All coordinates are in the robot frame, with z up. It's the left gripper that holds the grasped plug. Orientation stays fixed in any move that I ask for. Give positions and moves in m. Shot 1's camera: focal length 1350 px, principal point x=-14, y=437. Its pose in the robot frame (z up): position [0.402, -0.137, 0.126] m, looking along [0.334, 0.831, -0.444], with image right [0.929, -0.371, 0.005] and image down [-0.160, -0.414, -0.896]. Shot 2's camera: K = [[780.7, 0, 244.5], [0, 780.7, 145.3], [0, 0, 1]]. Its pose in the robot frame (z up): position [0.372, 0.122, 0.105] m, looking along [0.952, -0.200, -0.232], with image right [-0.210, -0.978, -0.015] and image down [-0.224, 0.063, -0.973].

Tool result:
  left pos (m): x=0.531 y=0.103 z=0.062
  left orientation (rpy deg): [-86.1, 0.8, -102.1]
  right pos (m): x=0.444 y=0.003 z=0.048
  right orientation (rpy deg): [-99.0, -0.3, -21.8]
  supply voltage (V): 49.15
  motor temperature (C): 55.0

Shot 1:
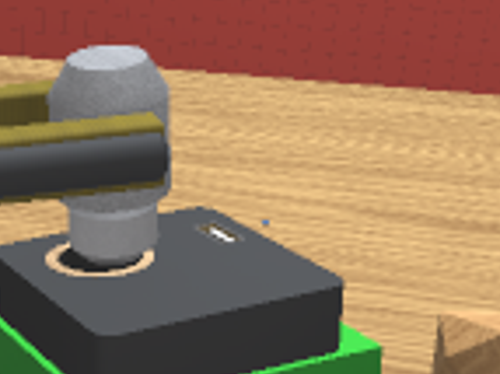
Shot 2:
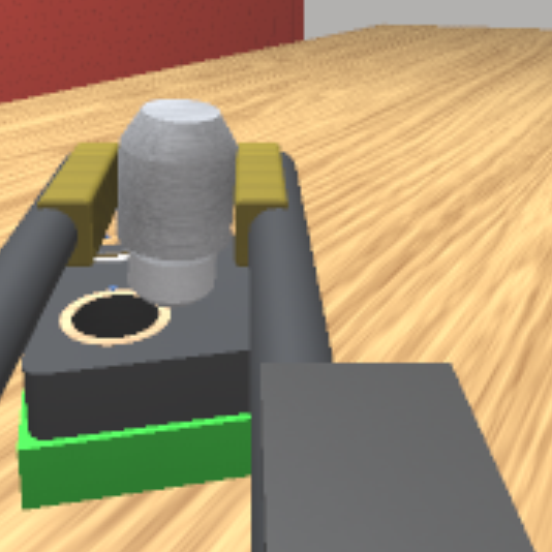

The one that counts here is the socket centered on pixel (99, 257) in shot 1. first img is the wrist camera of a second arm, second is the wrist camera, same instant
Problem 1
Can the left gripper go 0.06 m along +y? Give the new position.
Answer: x=0.531 y=0.163 z=0.062
